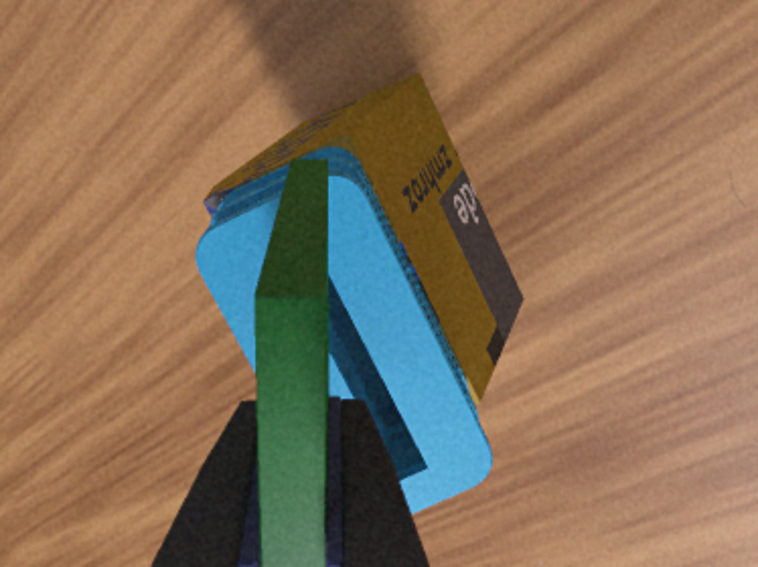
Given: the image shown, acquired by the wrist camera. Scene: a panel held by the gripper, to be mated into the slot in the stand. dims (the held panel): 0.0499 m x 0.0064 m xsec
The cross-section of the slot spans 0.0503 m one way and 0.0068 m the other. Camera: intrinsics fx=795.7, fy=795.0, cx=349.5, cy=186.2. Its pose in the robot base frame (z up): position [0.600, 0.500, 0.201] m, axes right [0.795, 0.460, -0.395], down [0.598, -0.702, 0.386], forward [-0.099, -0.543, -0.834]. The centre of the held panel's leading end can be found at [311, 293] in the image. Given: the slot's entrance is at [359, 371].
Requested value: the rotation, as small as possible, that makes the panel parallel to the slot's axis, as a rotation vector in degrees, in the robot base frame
[0, 0, 0]

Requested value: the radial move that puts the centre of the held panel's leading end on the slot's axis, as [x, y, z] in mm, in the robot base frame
[17.7, -10.9, 0.0]

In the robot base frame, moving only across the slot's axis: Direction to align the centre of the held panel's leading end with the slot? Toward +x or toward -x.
+x

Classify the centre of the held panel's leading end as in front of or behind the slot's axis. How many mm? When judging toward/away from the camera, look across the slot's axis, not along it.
In front, 18.8 mm

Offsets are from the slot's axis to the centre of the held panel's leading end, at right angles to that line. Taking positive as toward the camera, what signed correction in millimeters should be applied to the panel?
-18.8 mm

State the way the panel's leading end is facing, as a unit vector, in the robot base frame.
[-0.24, -0.39, -0.89]

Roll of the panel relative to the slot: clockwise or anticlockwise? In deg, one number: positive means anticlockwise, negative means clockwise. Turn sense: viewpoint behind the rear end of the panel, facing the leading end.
-26
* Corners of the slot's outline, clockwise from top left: [285, 268], [317, 253], [428, 468], [397, 481]
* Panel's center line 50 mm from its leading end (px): [300, 437]
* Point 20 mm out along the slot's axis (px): [363, 423]
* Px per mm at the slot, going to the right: 5.1
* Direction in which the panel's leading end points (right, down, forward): [-0.02, -0.21, 0.98]
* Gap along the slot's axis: 7.2 mm
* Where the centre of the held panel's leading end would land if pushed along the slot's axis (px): [311, 280]
